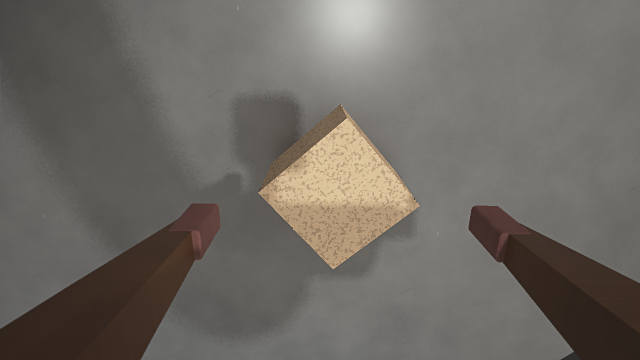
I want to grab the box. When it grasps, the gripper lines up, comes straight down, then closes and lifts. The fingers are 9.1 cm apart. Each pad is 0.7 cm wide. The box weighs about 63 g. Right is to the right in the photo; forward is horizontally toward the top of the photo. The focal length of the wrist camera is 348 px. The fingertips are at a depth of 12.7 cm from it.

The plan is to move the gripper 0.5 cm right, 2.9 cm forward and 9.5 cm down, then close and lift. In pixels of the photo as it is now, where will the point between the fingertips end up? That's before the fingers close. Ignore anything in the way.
(342, 104)

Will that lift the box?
No

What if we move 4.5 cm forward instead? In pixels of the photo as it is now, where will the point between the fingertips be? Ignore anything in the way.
(348, 88)

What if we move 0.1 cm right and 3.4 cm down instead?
(342, 185)

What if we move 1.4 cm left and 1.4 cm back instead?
(306, 251)

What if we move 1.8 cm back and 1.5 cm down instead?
(341, 239)
